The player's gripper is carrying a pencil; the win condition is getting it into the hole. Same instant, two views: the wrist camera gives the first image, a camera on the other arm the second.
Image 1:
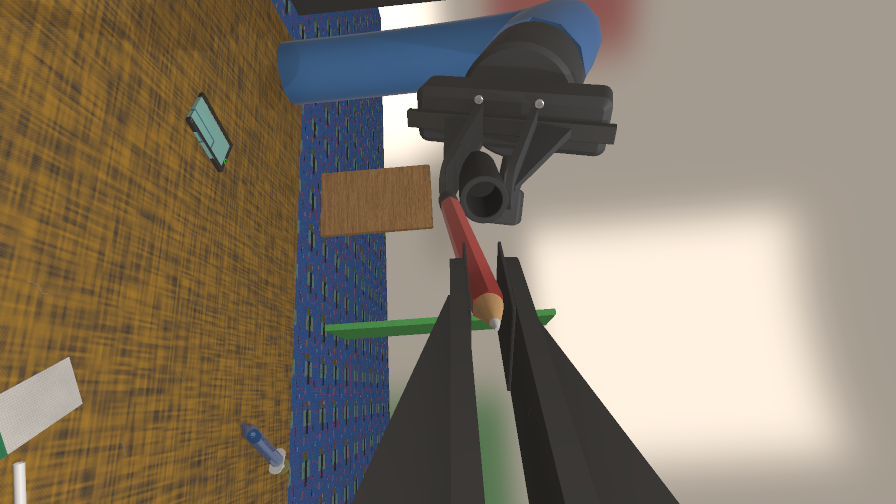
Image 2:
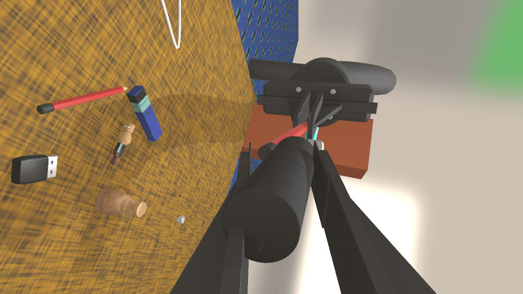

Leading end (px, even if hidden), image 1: [447, 199]
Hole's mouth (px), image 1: [483, 200]
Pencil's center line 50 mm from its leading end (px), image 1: [462, 239]
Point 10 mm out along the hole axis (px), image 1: [485, 206]
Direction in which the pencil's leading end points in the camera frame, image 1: [-0.09, -0.35, 0.93]
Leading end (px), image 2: [264, 154]
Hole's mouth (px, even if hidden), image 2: [294, 156]
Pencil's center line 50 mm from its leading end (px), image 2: [291, 135]
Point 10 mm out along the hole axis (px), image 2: [297, 151]
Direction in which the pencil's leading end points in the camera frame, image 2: [-0.35, 0.21, -0.91]
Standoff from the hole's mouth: 0.0005 m
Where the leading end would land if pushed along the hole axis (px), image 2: [264, 154]
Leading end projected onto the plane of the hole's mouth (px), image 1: [447, 199]
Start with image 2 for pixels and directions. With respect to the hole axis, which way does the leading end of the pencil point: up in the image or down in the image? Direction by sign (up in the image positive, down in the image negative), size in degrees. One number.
0.6
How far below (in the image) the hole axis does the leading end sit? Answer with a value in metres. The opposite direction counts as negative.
-0.0001
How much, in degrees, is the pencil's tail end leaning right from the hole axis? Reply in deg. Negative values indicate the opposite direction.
6.4
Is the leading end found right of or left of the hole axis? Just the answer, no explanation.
Left
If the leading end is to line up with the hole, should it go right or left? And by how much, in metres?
Right, 0.0147 m
